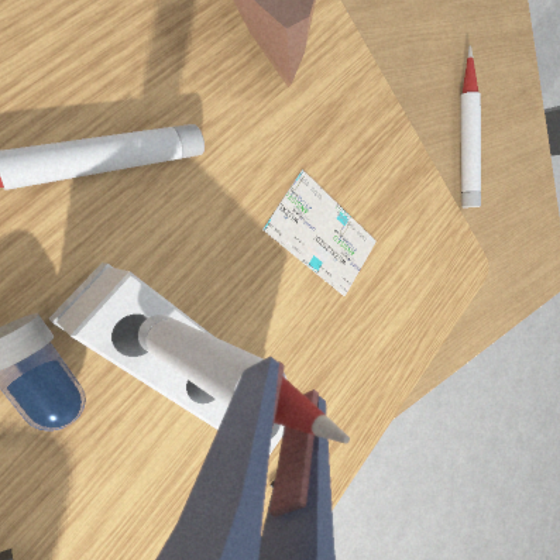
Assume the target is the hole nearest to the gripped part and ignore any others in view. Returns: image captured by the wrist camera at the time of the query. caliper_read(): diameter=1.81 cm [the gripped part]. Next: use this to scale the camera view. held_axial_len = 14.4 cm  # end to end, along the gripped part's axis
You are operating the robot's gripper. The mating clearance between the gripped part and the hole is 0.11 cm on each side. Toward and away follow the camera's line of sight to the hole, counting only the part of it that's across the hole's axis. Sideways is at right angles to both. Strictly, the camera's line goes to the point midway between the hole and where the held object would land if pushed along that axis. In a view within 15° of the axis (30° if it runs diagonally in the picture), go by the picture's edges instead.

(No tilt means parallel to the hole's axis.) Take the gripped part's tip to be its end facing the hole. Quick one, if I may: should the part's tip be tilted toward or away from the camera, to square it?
Away
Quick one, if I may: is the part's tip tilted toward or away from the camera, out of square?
Toward
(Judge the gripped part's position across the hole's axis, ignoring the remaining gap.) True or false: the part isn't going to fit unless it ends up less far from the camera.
True
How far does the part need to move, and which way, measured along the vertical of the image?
5.6 mm toward the bottom
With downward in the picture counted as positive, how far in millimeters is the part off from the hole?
-5.6 mm
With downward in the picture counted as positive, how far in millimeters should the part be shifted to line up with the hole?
+5.6 mm
